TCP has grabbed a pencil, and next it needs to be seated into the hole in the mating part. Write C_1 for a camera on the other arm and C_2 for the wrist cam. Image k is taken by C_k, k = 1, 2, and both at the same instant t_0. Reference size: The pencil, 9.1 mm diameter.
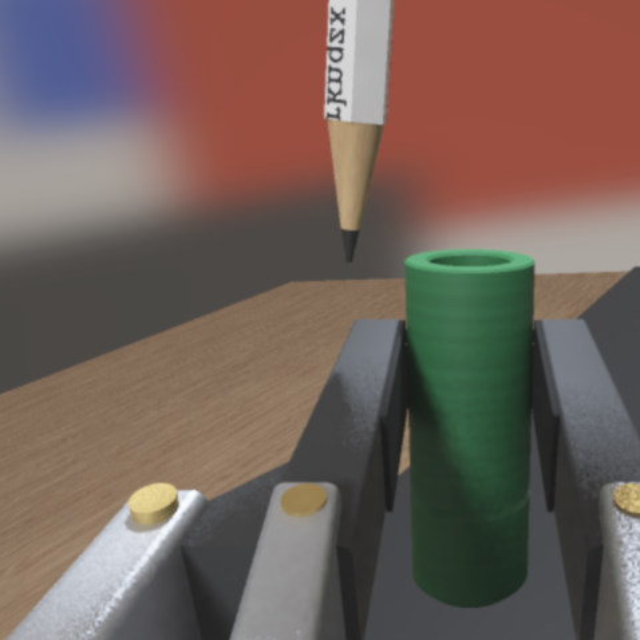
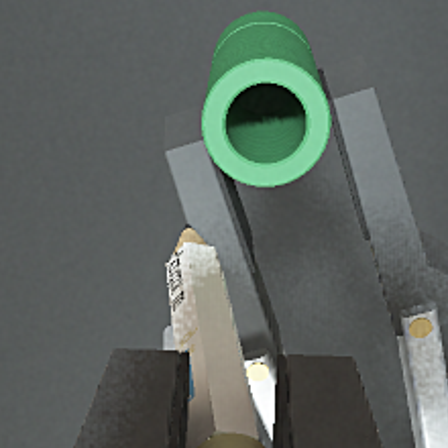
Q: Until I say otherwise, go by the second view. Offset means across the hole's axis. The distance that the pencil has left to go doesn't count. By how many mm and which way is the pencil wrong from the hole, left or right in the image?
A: 11.9 mm left

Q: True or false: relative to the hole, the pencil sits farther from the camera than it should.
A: True

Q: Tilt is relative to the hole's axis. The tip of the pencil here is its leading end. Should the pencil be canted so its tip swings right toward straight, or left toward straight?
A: Right
